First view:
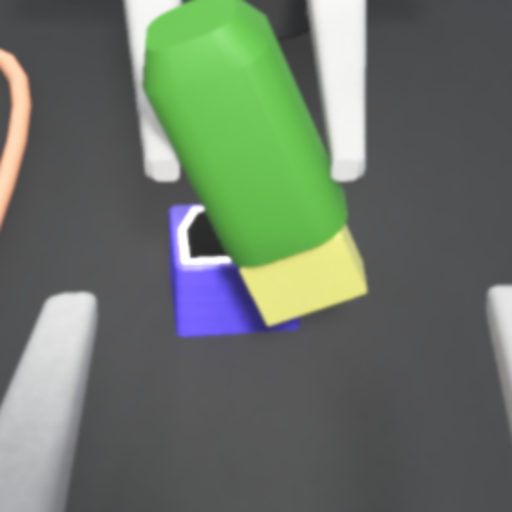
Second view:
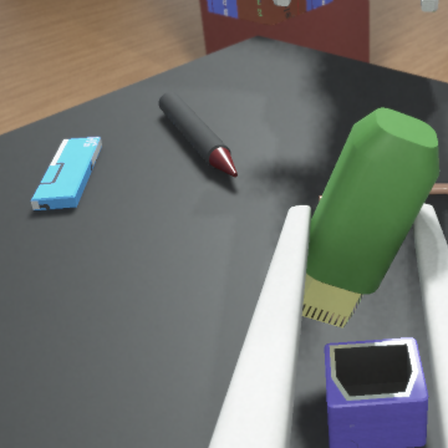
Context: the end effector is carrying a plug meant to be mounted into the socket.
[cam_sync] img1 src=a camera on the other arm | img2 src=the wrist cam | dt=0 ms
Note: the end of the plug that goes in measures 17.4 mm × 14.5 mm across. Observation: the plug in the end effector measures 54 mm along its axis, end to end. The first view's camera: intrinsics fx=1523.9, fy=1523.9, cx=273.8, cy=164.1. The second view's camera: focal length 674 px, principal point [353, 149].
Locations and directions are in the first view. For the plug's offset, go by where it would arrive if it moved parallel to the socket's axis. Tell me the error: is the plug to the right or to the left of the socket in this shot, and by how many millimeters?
To the right, 14.3 millimeters
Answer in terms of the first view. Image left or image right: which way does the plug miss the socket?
Image right
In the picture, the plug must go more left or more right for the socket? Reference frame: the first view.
More left
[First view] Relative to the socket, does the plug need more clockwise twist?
No.
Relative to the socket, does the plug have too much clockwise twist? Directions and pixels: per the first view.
Yes.
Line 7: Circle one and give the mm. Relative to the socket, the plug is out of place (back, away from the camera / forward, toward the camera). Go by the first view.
Forward, toward the camera, 18.7 mm
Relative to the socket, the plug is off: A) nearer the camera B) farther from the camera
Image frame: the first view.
A
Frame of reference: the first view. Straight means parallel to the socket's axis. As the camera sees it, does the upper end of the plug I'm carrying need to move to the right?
Yes
